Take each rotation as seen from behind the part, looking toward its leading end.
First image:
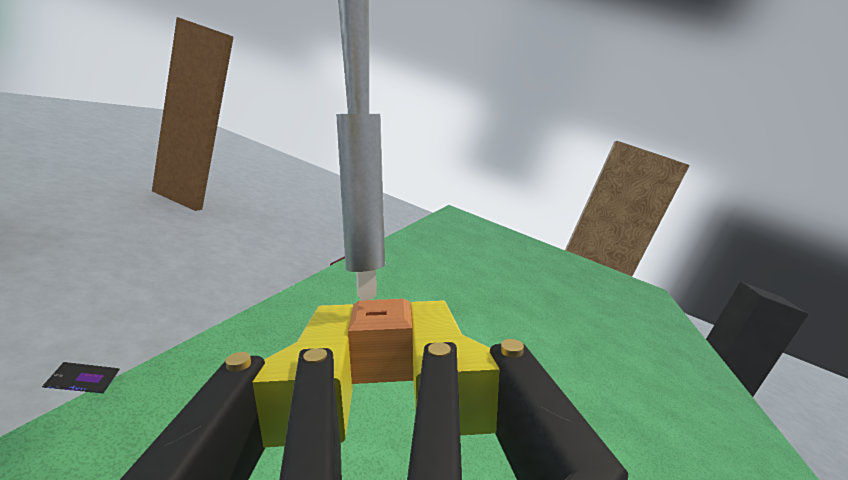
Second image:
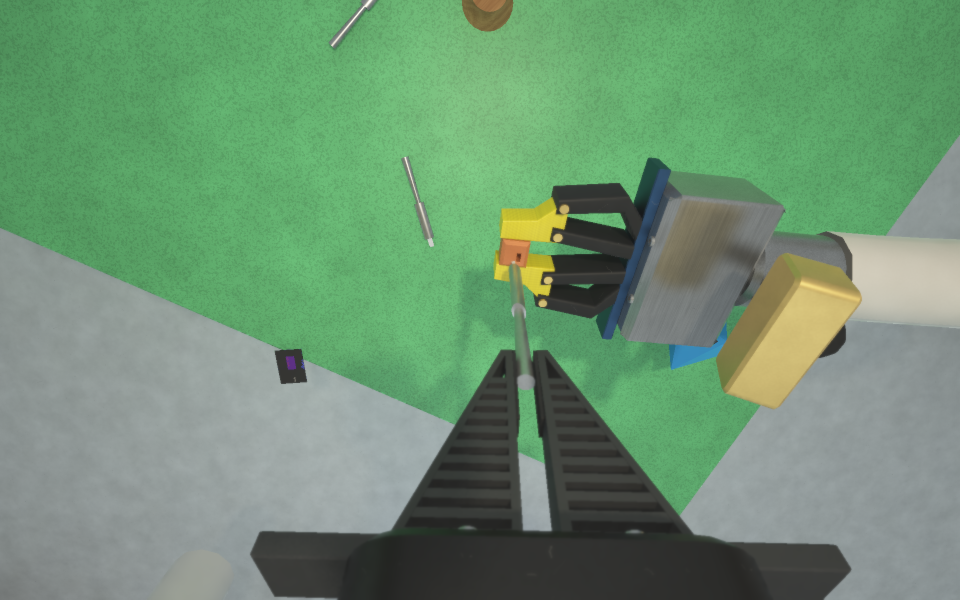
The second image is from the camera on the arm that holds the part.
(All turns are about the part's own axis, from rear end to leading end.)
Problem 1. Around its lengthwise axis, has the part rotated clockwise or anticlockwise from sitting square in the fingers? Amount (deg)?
17 degrees anticlockwise
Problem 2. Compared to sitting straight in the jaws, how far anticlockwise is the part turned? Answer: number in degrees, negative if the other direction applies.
17
